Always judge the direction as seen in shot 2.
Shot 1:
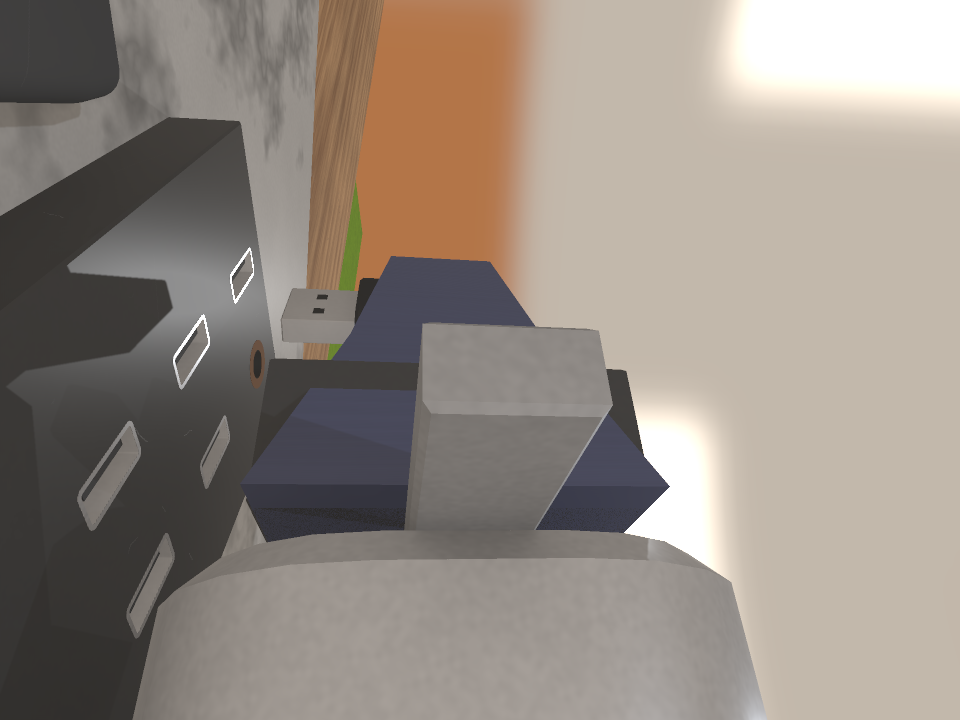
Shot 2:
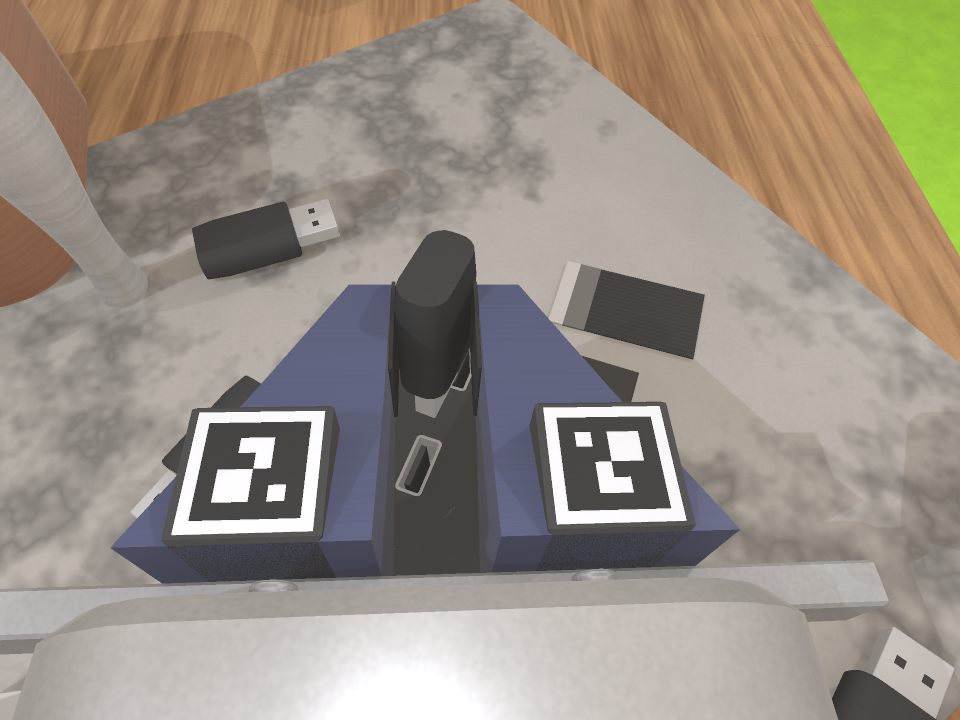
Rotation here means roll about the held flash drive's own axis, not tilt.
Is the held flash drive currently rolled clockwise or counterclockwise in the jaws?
Clockwise
